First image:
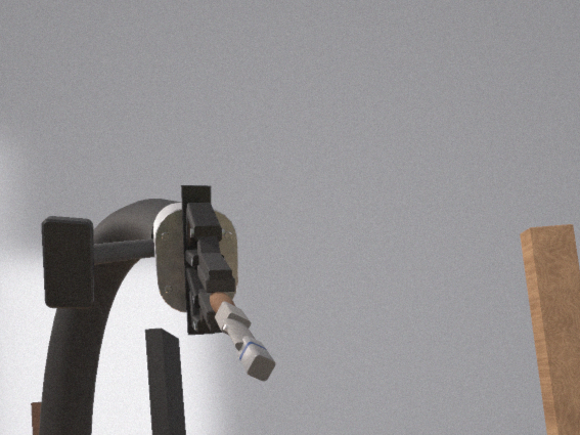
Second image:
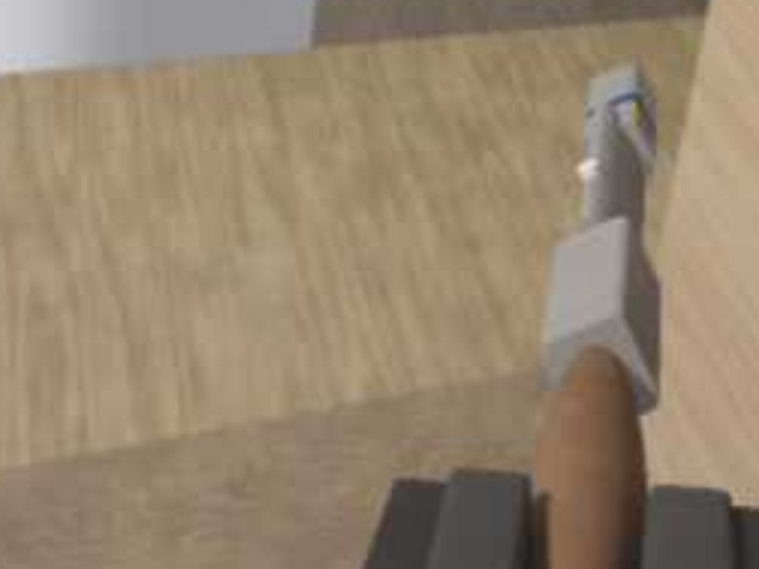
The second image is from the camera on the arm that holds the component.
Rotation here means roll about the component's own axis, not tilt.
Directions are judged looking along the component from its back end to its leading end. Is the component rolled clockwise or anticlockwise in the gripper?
Anticlockwise
